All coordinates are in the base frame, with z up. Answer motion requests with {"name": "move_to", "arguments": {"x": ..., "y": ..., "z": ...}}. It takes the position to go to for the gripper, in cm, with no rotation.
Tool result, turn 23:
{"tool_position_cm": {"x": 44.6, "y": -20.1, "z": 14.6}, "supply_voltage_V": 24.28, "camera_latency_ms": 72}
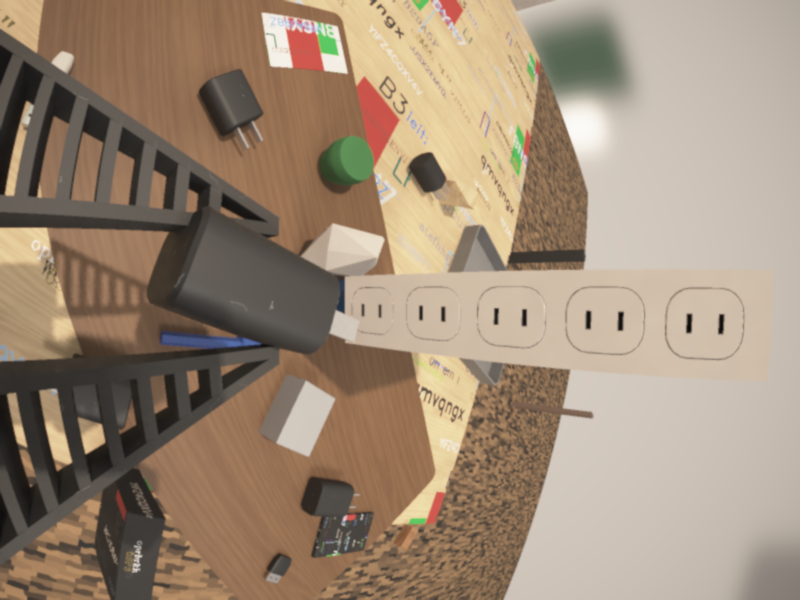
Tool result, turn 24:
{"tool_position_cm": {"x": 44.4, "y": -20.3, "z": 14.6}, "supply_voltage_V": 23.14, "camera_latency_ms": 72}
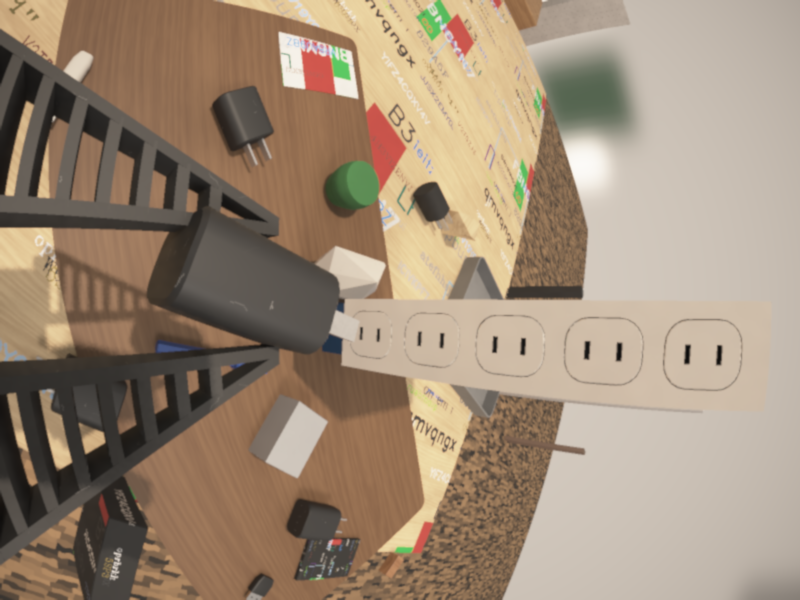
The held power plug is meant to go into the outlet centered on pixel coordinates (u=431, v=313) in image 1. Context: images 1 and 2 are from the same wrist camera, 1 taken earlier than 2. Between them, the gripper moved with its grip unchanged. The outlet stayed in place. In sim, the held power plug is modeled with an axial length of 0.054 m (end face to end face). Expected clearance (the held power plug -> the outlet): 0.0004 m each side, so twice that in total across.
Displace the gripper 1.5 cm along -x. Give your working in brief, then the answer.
Now at {"x": 44.4, "y": -20.3, "z": 14.6}
Move by {"x": -1.5, "y": 0.0, "z": 0.0}
x: 44.4 - 1.5 = 42.9
y: -20.3 + 0.0 = -20.3
z: 14.6 + 0.0 = 14.6
Answer: {"name": "move_to", "arguments": {"x": 42.9, "y": -20.3, "z": 14.6}}
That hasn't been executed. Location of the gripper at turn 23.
{"x": 44.6, "y": -20.1, "z": 14.6}
